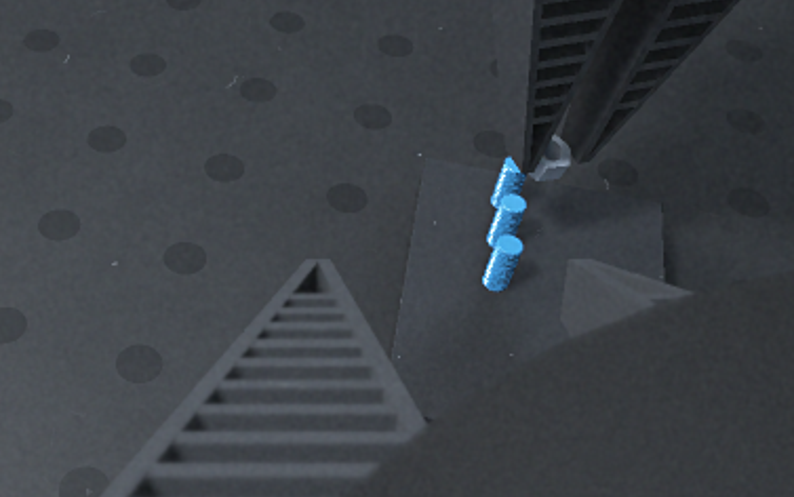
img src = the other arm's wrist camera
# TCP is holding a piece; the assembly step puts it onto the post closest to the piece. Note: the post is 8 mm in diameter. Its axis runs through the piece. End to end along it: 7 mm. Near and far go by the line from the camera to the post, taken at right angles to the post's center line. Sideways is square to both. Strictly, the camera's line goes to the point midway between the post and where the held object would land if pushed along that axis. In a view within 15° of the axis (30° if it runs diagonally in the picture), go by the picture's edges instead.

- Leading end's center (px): (538, 163)
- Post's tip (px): (513, 202)
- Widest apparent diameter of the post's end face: 26 px
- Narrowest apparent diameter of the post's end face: 17 px
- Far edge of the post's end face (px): (517, 194)
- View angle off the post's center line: 47 deg
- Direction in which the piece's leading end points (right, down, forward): [-0.16, 0.53, 0.83]
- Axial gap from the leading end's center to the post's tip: 1.54 cm
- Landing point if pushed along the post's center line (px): (524, 199)
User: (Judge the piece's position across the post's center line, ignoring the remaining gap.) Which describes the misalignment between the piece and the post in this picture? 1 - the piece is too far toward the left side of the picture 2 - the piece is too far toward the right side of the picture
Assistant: 2
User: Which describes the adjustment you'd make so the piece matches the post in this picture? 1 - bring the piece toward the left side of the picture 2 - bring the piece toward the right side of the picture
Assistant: 1
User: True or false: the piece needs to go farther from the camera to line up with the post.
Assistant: False
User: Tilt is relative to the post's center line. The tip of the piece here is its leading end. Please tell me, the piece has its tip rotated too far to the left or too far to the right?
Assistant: Too far to the left.
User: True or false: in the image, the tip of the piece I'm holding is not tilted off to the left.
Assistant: False
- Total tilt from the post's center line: 11 deg
